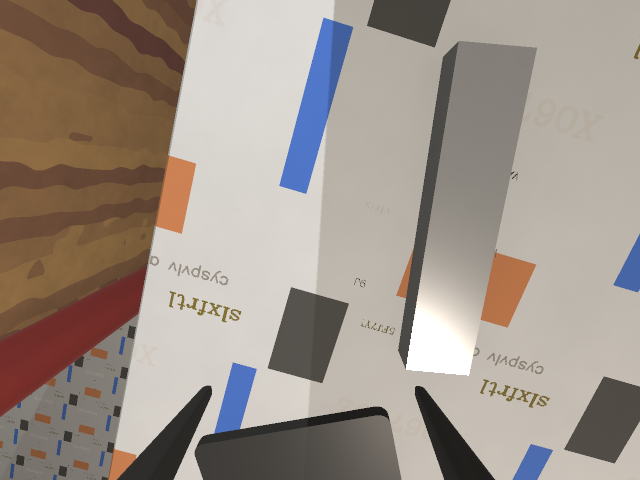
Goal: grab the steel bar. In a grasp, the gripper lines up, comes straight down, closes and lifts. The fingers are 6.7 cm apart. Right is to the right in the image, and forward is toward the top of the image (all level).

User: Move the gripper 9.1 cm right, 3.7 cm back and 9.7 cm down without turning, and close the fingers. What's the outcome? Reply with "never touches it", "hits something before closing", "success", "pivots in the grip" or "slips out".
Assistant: never touches it
